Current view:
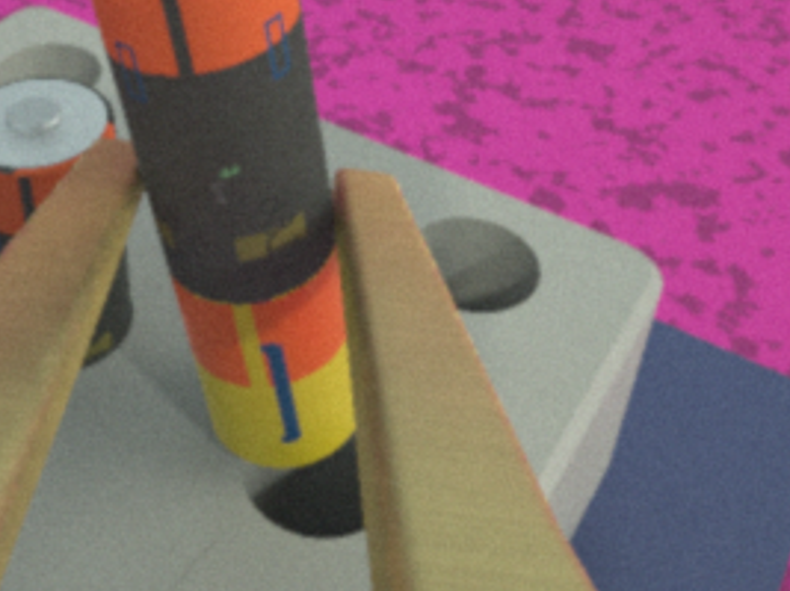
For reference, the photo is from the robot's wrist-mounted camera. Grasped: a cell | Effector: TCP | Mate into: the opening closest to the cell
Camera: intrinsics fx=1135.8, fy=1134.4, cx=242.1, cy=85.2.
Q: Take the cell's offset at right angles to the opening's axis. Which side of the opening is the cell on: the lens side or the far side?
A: the far side
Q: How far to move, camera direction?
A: 6.3 mm toward the camera.
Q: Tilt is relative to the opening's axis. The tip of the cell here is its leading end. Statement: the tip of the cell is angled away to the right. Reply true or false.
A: true
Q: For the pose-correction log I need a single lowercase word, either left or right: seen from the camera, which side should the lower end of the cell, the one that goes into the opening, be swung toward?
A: left
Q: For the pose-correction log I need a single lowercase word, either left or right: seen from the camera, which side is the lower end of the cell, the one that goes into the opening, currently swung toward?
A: right
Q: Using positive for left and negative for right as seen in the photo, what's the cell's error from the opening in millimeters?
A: +4.2 mm
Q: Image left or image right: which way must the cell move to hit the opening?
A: Image right
